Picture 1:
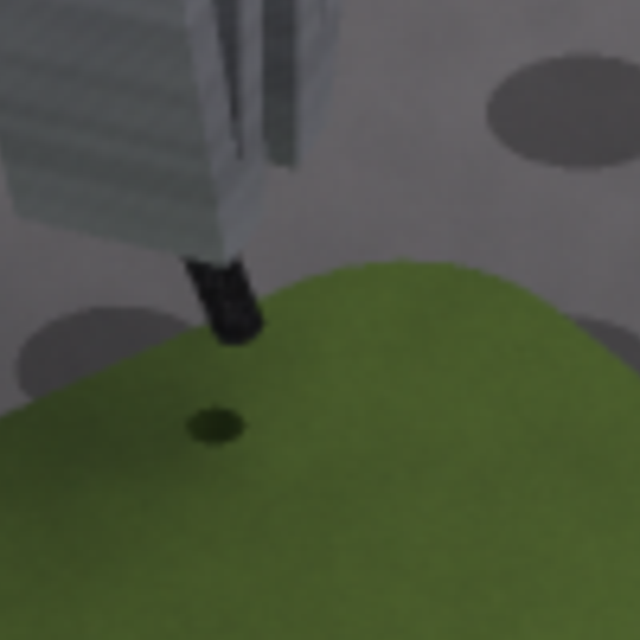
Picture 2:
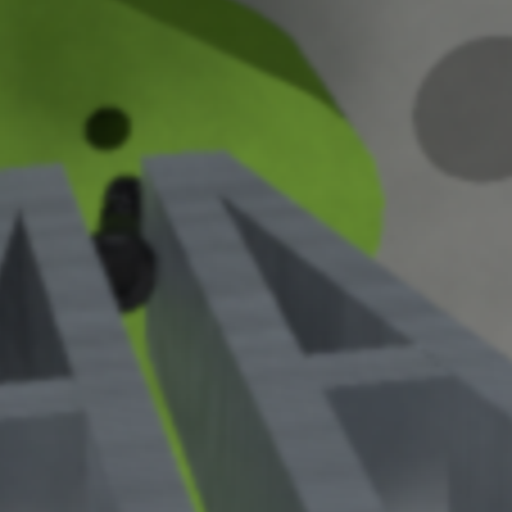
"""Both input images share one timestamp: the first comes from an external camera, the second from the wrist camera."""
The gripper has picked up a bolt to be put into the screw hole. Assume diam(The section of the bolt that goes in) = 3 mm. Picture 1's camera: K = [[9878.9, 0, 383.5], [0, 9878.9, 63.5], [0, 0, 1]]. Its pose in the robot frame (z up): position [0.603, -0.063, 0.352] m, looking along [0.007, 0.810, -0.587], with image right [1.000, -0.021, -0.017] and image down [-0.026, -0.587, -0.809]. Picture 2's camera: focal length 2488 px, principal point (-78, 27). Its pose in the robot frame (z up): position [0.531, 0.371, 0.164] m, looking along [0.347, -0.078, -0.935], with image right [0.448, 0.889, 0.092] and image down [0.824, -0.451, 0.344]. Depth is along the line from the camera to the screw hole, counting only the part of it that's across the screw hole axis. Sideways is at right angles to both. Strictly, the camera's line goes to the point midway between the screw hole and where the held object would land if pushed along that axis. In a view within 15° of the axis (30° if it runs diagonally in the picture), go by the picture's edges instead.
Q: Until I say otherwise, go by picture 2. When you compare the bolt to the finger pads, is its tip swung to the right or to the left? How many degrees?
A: right, 11°

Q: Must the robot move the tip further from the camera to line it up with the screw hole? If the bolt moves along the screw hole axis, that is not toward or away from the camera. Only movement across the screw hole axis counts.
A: no

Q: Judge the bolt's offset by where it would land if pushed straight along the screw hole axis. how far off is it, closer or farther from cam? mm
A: farther, 2 mm

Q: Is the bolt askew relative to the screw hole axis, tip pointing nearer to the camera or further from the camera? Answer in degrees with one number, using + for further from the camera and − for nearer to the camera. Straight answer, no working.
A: 14

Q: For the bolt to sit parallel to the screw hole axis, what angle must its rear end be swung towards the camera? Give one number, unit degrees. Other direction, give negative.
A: -14

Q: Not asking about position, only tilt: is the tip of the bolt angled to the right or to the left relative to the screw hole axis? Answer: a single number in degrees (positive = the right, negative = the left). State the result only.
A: 7

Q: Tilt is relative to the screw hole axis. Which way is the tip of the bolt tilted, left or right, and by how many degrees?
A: Right, 7 degrees

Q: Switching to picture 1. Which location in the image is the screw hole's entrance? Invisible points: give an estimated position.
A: (215, 425)

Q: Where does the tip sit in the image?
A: (239, 329)

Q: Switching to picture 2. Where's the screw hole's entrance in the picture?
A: (107, 129)

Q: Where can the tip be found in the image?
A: (127, 196)

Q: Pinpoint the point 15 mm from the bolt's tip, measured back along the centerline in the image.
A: (117, 258)

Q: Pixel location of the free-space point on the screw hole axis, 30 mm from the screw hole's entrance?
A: (197, 341)

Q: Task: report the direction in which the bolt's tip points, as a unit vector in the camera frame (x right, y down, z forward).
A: [0.12, -0.17, 0.98]

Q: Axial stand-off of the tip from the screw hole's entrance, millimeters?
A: 7 mm

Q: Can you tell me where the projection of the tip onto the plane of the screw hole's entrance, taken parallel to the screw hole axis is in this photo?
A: (108, 151)

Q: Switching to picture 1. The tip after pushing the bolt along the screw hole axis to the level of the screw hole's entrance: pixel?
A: (242, 432)
